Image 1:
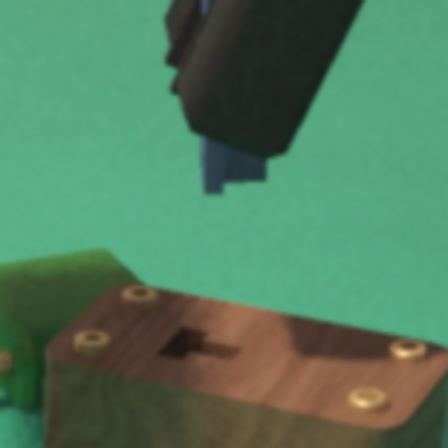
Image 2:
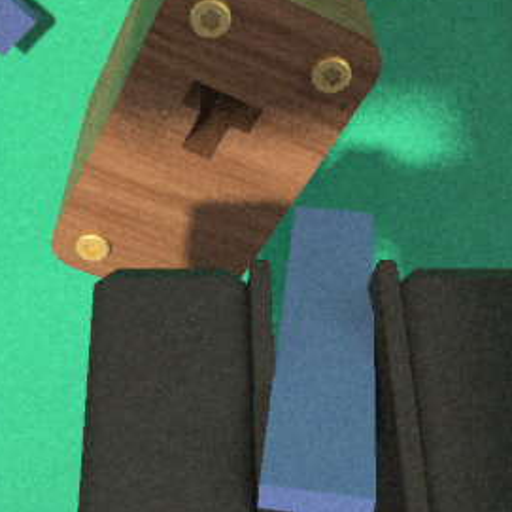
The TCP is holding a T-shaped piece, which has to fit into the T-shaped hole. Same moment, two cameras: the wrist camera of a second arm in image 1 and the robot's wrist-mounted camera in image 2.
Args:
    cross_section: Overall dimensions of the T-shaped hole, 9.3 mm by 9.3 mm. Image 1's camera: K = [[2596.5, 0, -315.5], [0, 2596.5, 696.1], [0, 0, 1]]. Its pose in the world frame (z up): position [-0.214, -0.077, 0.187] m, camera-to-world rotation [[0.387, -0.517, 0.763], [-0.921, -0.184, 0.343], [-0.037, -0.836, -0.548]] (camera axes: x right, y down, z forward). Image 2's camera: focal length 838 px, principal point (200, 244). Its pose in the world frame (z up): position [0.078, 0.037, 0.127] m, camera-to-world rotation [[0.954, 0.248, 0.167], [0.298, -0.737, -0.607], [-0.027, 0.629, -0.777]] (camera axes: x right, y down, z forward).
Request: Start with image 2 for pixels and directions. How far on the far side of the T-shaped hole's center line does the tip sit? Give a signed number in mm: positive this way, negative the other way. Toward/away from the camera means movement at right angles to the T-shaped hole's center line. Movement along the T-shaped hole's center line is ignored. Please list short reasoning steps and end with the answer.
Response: Image 2: tip at (330, 241), T-shaped hole at (211, 125)
Image 1: tip at (233, 177), T-shaped hole at (203, 347)
Let g be the gap along the axis, d the offset away from image 2's camera, and s the offset to the right in image 2
s ≈ 12.8 mm
In image 2 it looks 12.1 mm out along the axis: 0.51 g + 0.85 d - 0.1 s = 12.1
In image 1 it looks 22.1 mm out along the axis: 0.9 g + 0.09 d + 0.42 s = 22.1
Solving: g = 18.1 mm, d = 4.9 mm
Answer: 4.9
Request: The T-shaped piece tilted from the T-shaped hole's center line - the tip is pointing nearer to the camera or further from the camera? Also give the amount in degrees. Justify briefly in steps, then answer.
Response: If it were straight, the T-shaped piece would be seen about 39° from end-on
It's seen about 34° from end-on
Its rear end leans 39 - 34 = 5° nearer to the camera, so its tip points further from the camera
Answer: 5 degrees further
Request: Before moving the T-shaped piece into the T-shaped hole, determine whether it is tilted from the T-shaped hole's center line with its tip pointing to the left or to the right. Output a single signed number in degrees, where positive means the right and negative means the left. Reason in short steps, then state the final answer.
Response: Tip at (330, 241)
30 mm back along its center line: (317, 453)
If it were straight, that would be at (364, 473)
The difference has a component of 47.4 px to the left
At about 12.52 px/mm, that's 47.4 / 12.52 = 3.8 mm
Its rear end leans asin(3.8 / 30) = 7° that way, so its tip points to the right
Answer: 7
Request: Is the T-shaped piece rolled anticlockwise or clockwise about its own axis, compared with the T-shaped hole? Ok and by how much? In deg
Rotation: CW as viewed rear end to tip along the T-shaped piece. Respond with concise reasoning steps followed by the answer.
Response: Across its tip, its midline runs from (292, 237) to (368, 244)
Matched to the T-shaped hole, that would run from (297, 224) to (362, 257)
So it's rolled about 26° anticlockwise
Answer: 26 degrees anticlockwise
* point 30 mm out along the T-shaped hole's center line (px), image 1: (220, 127)
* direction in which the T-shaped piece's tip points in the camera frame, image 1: [0.11, 0.75, 0.65]
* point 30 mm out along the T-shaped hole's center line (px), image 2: (206, 288)
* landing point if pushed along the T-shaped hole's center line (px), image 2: (316, 151)
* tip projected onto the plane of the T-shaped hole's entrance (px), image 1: (222, 304)
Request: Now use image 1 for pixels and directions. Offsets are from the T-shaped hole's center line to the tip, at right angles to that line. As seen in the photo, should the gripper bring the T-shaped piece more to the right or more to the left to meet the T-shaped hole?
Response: It should bring it more to the left.
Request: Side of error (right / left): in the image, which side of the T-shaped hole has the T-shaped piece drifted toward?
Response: Right
